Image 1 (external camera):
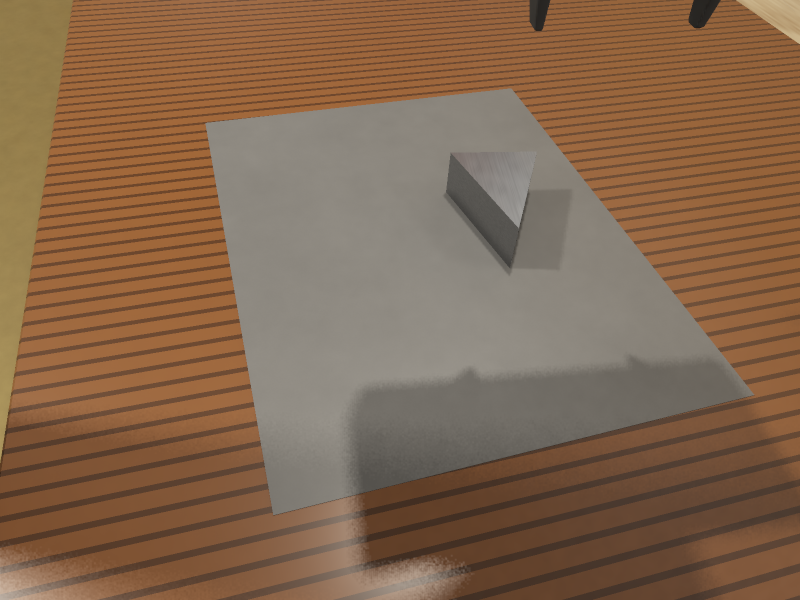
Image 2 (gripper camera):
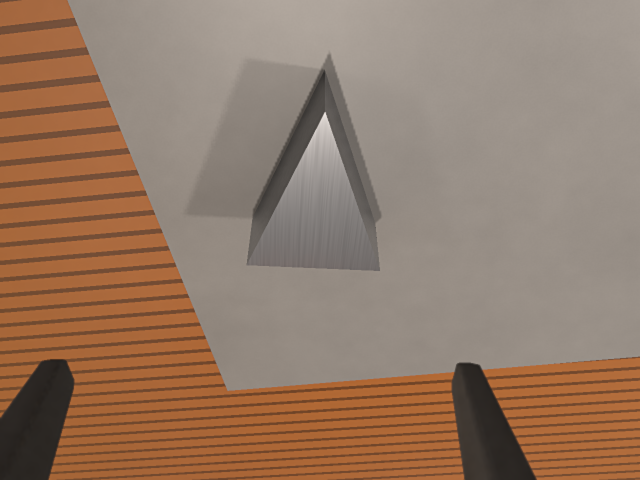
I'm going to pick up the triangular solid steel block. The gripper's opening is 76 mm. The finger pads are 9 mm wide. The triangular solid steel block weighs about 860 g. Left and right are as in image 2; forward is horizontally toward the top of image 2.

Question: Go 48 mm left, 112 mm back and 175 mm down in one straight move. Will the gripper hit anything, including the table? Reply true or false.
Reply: true
